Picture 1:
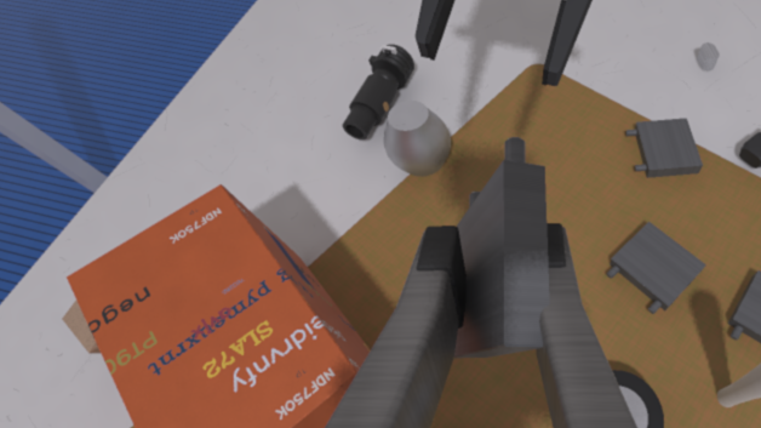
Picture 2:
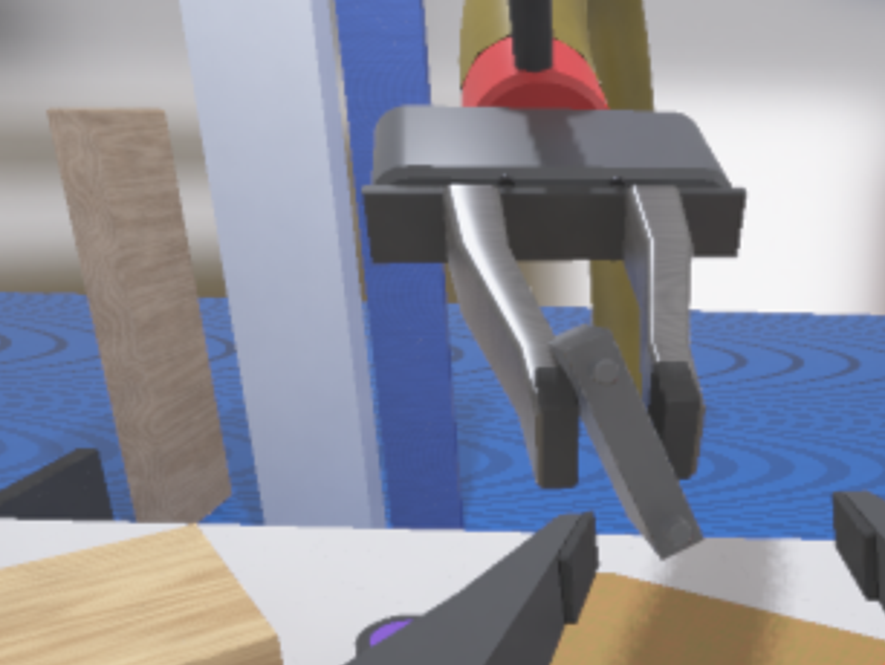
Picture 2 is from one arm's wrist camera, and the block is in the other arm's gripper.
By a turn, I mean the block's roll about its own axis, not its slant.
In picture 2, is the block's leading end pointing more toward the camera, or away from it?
Toward

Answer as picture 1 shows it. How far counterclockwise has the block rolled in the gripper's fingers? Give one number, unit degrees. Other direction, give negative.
-22.4

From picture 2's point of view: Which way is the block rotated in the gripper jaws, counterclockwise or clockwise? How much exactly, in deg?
Counterclockwise, 22.4 deg
